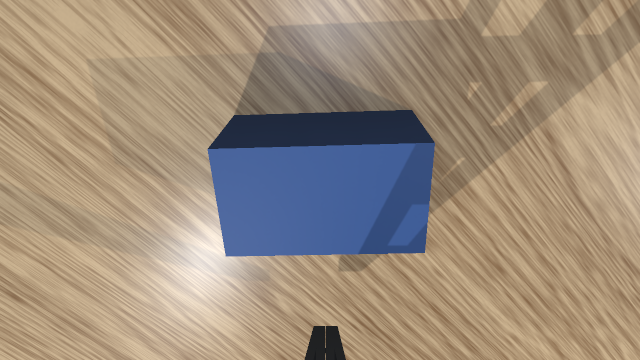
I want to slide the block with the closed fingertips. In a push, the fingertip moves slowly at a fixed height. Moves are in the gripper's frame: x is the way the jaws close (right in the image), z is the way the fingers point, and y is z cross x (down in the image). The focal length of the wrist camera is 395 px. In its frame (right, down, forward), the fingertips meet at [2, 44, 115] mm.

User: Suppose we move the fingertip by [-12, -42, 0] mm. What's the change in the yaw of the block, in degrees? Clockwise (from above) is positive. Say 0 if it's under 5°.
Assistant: 19
